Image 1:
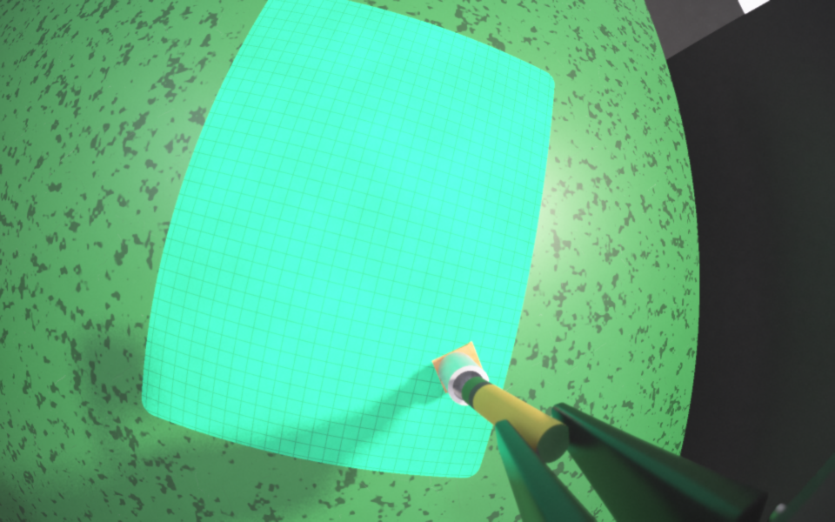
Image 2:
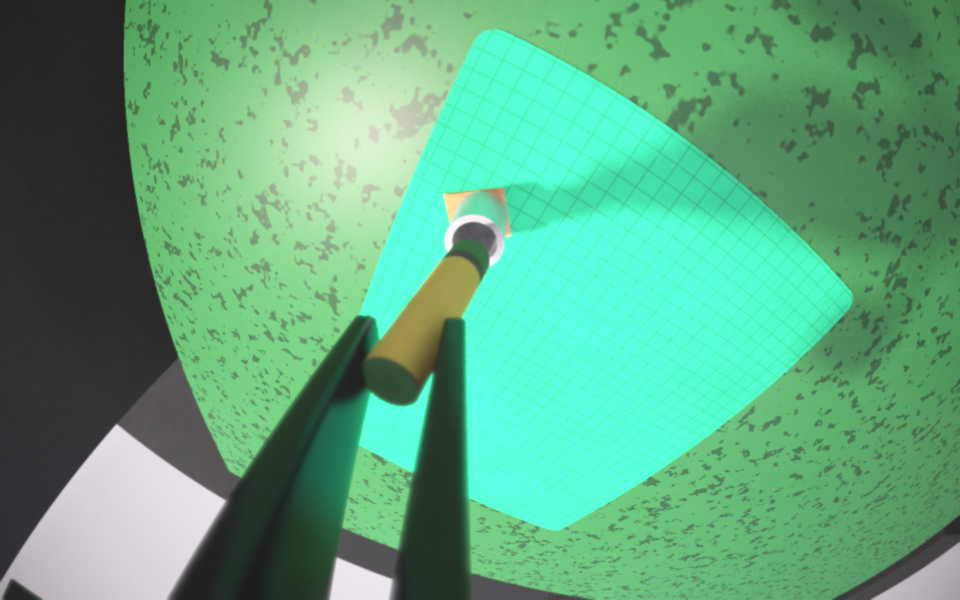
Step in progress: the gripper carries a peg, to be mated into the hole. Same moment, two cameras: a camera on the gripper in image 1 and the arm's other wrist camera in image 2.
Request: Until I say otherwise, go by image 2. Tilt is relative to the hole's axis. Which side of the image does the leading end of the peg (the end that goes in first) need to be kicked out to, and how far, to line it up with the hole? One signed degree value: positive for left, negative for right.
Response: 9°

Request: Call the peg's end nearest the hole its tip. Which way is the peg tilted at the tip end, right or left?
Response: Right

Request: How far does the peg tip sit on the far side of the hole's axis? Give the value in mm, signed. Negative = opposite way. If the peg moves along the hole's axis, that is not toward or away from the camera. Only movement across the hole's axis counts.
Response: +1.2
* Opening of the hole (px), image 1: x=468, y=385
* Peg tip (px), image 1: x=475, y=391
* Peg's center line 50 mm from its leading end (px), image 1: x=528, y=427
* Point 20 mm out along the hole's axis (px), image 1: x=478, y=399
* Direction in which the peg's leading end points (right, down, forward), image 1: [-0.27, 0.03, 0.96]
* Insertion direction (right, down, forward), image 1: [-0.11, 0.00, 0.99]
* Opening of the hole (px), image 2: x=474, y=242
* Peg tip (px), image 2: x=469, y=259
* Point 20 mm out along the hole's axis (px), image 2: x=468, y=266
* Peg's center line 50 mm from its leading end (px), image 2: x=416, y=340
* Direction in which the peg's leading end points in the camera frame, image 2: [0.26, -0.52, 0.81]
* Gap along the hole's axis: 12.0 mm
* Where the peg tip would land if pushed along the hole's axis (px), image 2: x=472, y=245
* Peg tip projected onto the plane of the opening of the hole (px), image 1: x=469, y=383

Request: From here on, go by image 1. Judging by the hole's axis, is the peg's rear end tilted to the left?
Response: No

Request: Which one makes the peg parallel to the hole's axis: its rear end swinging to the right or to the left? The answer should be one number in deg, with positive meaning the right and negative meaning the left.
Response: -9
